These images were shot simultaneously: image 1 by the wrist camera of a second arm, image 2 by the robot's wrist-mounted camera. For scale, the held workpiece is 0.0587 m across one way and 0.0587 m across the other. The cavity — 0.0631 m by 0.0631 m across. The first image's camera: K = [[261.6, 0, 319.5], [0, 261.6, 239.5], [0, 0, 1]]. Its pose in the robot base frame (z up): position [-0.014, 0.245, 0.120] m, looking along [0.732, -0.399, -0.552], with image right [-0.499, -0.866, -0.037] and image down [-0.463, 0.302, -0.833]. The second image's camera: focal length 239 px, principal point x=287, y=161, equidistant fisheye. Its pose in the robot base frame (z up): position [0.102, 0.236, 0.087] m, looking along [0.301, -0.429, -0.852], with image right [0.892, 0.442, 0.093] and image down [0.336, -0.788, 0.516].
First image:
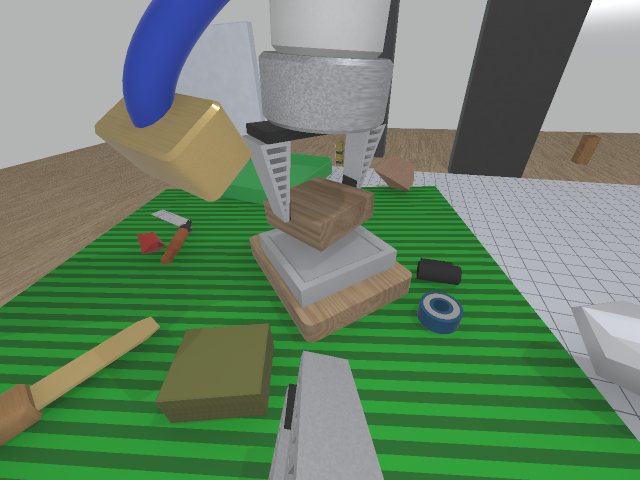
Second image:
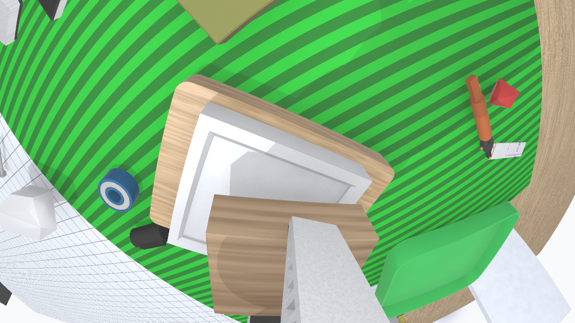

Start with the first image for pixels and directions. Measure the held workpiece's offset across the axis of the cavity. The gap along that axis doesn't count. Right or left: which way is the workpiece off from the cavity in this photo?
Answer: It's off to the left.
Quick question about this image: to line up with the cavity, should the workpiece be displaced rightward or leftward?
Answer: It should be displaced rightward.
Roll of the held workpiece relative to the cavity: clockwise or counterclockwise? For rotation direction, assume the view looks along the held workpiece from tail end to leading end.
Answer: Counterclockwise
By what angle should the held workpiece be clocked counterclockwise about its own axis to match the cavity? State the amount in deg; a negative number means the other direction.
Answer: -16
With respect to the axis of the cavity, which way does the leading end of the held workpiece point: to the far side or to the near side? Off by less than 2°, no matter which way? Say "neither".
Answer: neither
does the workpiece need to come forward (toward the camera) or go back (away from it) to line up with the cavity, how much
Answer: forward, 13.1 mm
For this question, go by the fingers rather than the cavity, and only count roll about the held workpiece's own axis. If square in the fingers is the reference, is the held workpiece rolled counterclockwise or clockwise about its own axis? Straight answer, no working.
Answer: Counterclockwise
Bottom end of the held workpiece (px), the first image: x=320, y=220
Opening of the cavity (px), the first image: x=323, y=241
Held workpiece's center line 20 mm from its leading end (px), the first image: x=318, y=197
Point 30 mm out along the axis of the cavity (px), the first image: x=322, y=206
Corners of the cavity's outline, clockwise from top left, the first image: x=270, y=235, x=335, y=214, x=382, y=248, x=306, y=280
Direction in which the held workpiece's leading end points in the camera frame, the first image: [0.07, 0.82, 0.57]
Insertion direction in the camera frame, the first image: [0.04, 0.83, 0.55]
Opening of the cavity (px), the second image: x=258, y=218
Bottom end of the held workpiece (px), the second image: x=280, y=249
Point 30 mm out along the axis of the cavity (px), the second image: x=259, y=273
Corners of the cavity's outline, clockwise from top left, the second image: x=212, y=137, x=351, y=188, x=288, y=267, x=181, y=239
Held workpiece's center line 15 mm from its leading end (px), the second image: x=283, y=276
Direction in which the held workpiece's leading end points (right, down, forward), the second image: [-0.11, -0.49, 0.87]
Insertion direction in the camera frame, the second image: [-0.09, -0.52, 0.85]
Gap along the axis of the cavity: 11.4 mm
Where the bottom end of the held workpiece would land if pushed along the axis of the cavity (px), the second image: x=278, y=231
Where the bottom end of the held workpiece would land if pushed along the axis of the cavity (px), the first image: x=320, y=232
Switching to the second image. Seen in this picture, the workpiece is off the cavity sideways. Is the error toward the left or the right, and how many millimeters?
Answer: Toward the right, 9.2 mm
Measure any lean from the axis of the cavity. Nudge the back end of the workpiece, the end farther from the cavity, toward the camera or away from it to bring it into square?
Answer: Away from it
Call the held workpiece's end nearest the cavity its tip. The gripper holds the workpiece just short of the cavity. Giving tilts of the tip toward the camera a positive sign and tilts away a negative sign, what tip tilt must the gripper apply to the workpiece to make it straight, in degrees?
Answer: +2°
